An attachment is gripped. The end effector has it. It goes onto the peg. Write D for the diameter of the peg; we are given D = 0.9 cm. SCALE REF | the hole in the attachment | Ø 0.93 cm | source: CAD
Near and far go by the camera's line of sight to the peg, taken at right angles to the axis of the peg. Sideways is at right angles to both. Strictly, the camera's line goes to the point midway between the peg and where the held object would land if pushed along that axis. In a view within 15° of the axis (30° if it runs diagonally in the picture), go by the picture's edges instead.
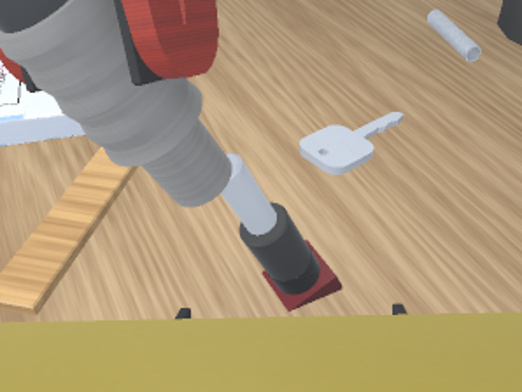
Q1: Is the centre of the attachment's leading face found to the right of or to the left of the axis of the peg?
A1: Left
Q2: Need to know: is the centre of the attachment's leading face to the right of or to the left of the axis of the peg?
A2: Left
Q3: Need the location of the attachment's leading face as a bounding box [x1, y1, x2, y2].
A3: [173, 154, 232, 208]
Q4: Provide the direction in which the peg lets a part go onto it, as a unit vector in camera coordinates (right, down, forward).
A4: [0.32, 0.53, 0.79]
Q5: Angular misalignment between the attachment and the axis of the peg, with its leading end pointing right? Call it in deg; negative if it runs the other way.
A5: 3
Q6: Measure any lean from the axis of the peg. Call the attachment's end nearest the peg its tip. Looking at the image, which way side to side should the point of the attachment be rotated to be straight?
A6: Left
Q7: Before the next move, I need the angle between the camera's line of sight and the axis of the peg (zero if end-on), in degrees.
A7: 49
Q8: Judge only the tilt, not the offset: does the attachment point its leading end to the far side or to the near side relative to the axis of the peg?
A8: Near side
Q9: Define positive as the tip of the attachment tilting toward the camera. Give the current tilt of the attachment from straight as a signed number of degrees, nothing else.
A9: 4
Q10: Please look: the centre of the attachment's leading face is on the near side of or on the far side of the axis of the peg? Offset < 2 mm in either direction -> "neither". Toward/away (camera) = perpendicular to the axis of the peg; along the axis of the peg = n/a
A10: Near side
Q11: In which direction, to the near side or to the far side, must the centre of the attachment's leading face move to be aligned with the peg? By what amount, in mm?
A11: 9.5 mm to the far side
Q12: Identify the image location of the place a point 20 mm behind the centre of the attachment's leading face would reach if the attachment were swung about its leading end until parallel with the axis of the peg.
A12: (154, 115)
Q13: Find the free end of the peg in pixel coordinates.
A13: (223, 165)
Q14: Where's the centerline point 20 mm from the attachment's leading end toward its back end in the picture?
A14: (147, 115)
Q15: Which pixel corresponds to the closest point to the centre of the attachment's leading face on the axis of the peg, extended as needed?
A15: (208, 142)
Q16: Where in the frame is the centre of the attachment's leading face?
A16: (202, 180)
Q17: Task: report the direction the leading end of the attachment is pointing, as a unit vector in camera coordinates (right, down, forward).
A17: [0.39, 0.54, 0.75]
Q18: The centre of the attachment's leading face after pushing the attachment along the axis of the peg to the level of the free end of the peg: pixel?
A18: (219, 202)
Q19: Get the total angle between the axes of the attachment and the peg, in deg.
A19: 5
